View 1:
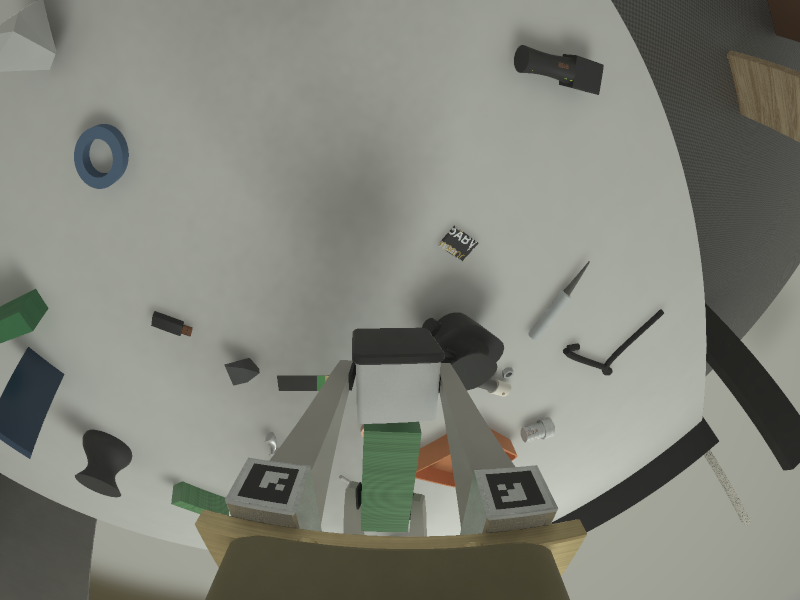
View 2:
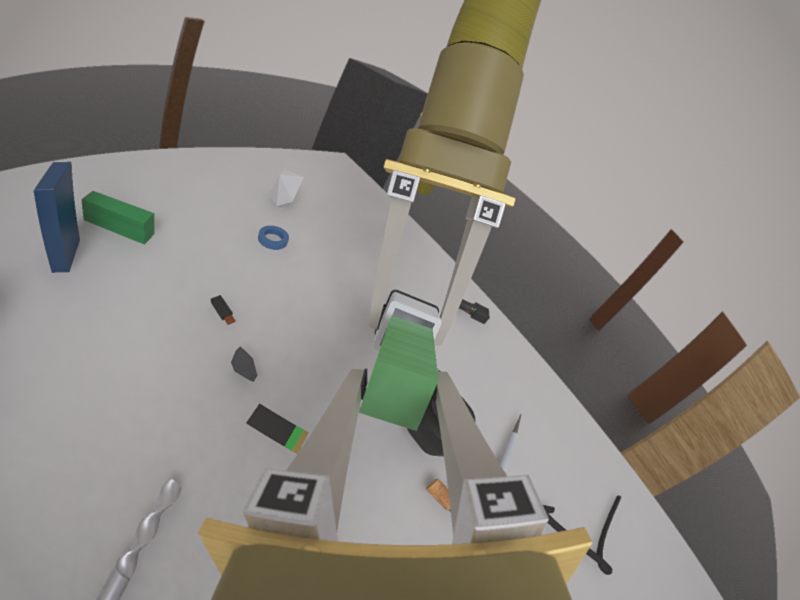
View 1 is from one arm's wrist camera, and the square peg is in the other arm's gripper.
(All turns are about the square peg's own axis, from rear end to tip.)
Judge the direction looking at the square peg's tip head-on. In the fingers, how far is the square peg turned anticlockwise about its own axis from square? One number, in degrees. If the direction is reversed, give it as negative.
+17.1
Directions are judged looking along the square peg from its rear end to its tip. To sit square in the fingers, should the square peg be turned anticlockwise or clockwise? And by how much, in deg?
Anticlockwise, 17.1°
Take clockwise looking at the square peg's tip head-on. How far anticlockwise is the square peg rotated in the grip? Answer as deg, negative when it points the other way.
+17.1
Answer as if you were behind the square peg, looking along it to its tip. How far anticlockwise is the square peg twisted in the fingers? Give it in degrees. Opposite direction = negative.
-17.1
